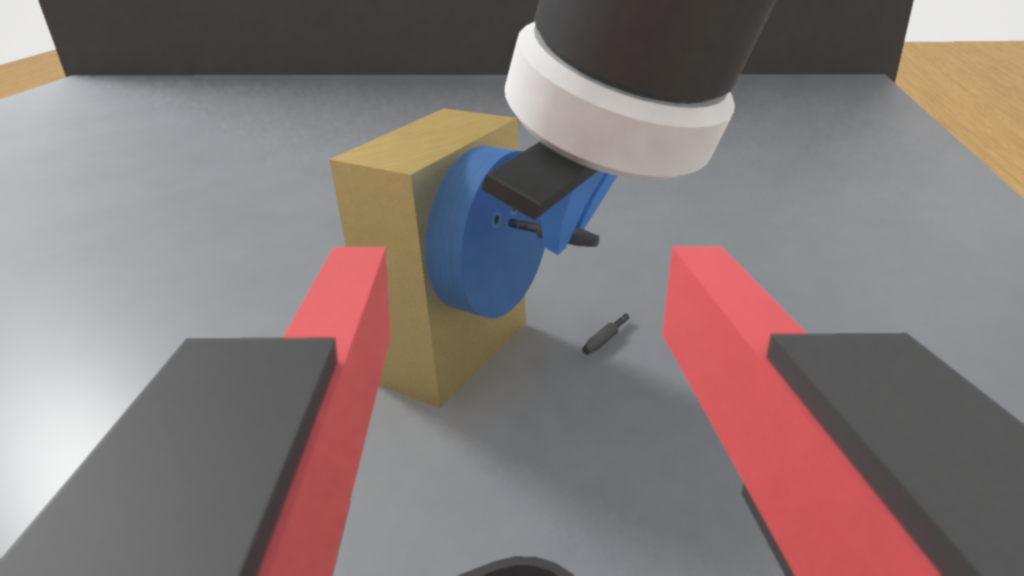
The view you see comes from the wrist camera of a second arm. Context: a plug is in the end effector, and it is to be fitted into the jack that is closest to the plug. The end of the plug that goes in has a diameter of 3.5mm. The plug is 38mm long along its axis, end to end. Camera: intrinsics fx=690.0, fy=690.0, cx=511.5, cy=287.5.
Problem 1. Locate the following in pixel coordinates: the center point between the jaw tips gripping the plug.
[561, 242]
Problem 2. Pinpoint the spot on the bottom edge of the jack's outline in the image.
[495, 224]
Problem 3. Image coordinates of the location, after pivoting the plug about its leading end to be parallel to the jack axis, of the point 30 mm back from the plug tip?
[578, 237]
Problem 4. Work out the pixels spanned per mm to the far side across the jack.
1.3
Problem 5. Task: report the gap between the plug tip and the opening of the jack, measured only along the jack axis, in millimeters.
6.3 mm
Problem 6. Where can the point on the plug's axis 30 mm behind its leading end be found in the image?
[578, 237]
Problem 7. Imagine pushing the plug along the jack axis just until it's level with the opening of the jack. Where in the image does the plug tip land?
[496, 219]
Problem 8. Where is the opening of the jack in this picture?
[496, 219]
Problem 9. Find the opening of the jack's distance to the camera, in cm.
27.6 cm
